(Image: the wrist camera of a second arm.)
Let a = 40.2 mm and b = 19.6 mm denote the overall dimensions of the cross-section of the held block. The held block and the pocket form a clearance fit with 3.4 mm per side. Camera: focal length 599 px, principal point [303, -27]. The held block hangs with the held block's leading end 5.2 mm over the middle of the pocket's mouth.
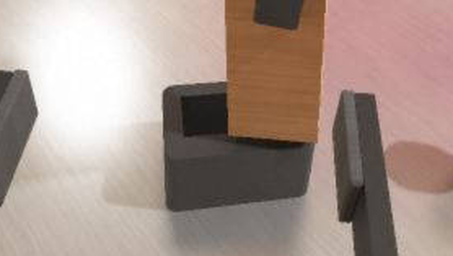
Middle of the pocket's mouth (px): [232, 111]
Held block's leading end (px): [275, 125]
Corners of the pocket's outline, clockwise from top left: [180, 96], [275, 89], [285, 128], [183, 137]
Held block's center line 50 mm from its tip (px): [277, 34]
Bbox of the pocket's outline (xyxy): [180, 89, 285, 137]
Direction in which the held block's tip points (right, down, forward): [-0.03, 0.89, 0.46]
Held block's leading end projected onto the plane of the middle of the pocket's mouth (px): [274, 133]
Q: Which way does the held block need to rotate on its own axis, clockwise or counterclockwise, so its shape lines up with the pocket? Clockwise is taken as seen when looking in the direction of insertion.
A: Counterclockwise
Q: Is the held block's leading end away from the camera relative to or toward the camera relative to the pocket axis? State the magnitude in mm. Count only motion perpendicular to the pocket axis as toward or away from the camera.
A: Toward, 11.8 mm
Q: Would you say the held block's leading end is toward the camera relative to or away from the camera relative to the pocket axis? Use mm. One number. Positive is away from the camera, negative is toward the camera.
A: -11.8
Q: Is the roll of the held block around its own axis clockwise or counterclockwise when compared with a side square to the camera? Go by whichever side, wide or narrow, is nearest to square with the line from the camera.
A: Clockwise
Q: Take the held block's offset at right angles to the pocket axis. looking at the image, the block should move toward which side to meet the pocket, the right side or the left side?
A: the left side
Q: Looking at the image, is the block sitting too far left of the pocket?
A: No
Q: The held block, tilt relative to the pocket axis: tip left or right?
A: Right
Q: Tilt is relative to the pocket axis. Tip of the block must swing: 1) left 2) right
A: 1
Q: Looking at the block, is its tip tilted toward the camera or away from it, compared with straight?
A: toward
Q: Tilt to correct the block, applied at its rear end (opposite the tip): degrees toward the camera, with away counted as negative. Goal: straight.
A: 5°
